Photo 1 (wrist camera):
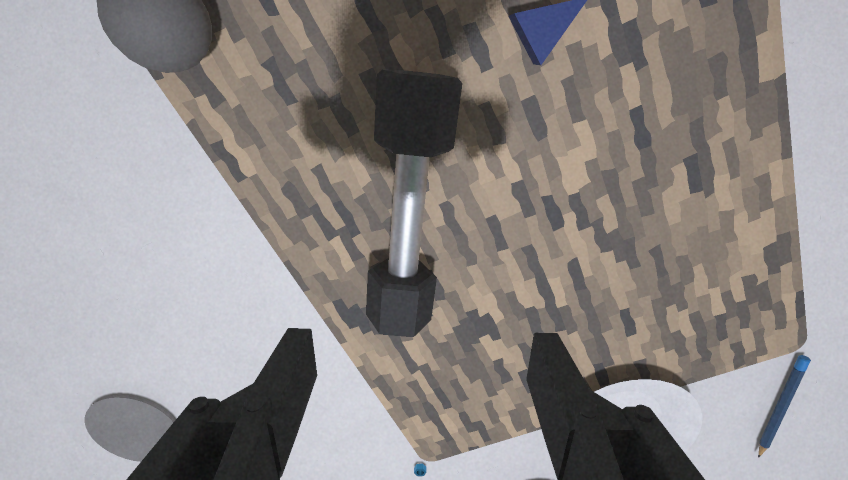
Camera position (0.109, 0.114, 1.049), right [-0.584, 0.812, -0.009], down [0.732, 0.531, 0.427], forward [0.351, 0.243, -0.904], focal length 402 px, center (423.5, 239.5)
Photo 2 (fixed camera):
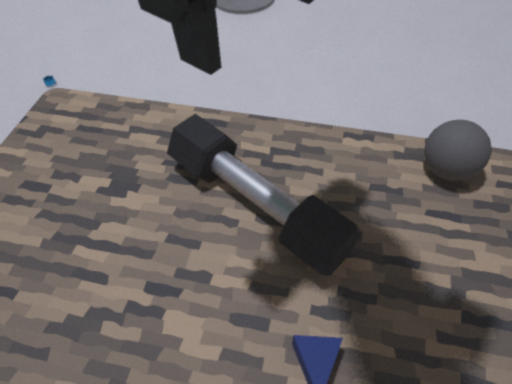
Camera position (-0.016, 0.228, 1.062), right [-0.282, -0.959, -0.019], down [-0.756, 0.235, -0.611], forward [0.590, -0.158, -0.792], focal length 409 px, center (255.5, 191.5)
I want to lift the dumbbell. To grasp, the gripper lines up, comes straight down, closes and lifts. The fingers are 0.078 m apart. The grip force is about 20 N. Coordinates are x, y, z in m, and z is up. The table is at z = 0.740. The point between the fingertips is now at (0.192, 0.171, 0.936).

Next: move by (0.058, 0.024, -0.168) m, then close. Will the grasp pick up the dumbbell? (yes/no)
no

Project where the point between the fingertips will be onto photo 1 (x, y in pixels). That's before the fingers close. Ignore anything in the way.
(407, 272)

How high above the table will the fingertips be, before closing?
0.028 m

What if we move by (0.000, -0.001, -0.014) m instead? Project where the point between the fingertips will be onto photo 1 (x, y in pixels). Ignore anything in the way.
(420, 330)

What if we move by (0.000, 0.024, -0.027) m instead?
(468, 338)

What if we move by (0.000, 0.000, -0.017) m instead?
(423, 326)

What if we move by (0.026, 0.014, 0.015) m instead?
(412, 447)

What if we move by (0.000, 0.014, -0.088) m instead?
(444, 260)

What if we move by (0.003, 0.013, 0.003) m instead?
(446, 382)
